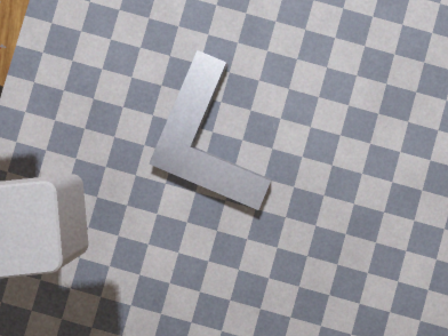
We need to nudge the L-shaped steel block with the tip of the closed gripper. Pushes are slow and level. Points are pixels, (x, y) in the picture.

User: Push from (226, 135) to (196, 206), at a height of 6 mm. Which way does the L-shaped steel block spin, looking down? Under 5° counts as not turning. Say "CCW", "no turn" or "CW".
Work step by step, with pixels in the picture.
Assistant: In the picture, it goes mostly down.
The center of mass is at (204, 139).
The push's line passes right of the center of mass.
Pushing down, right of the center of mass, turns it clockwise.
Answer: CW
